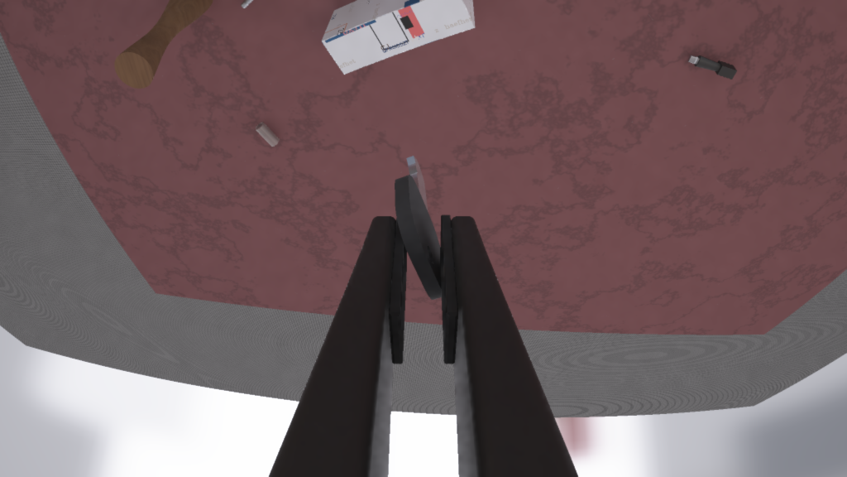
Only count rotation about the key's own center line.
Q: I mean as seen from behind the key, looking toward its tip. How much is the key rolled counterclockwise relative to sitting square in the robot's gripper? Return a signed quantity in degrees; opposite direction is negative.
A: 19.3
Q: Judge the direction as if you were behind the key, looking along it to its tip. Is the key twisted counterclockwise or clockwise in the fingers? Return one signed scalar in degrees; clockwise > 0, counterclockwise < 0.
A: -19.3
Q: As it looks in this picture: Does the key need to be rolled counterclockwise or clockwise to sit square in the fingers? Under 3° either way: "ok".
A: clockwise
